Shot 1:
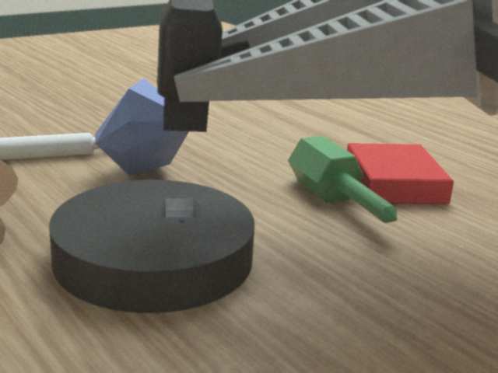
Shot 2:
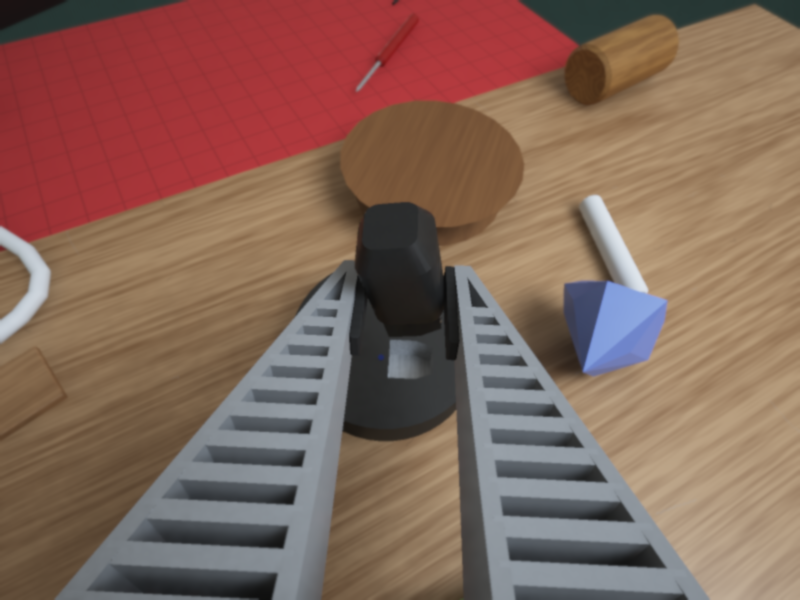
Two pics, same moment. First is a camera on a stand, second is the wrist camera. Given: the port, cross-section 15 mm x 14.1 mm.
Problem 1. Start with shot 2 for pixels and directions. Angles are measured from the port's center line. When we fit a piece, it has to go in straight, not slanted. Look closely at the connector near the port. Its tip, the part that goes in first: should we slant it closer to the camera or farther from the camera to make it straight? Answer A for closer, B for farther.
A
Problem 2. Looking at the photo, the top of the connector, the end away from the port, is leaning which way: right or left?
left
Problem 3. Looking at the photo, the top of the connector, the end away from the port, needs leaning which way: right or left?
right
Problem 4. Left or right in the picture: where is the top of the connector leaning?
Left
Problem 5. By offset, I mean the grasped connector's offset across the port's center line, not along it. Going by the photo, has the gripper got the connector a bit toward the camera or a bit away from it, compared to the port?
A bit toward the camera, 0.8 mm.
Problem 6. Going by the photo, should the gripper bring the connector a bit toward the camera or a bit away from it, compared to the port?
A bit away from the camera, 0.8 mm.
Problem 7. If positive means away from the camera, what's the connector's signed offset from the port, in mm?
-0.8 mm
